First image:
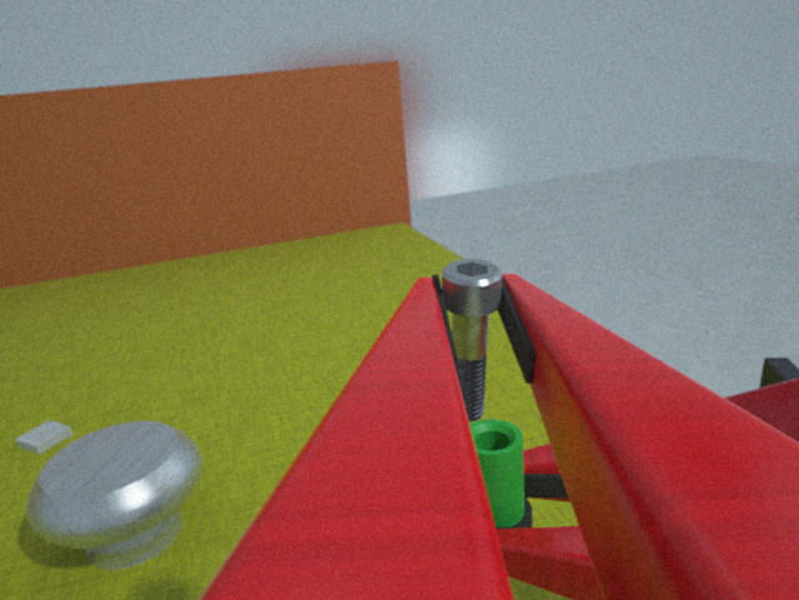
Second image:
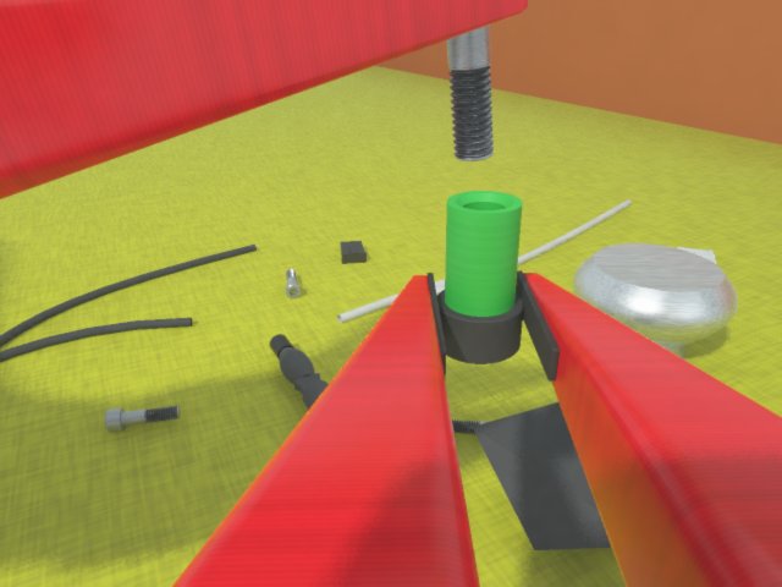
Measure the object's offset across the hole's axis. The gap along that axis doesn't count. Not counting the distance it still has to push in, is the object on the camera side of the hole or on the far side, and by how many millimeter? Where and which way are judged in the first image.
On the camera side, 1.1 mm.

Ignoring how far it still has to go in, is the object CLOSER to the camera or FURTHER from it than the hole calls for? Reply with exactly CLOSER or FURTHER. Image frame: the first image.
CLOSER

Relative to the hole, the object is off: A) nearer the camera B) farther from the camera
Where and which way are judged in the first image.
A

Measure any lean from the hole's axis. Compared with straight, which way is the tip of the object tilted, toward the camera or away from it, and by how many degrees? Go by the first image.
Away from the camera, 6°

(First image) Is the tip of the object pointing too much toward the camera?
No

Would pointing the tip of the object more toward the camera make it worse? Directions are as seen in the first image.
No

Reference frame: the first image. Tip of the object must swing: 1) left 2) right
2

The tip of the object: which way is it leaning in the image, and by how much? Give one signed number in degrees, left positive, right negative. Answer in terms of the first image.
4°

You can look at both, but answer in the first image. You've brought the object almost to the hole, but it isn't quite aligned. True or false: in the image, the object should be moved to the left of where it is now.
False

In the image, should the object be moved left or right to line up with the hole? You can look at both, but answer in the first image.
Right
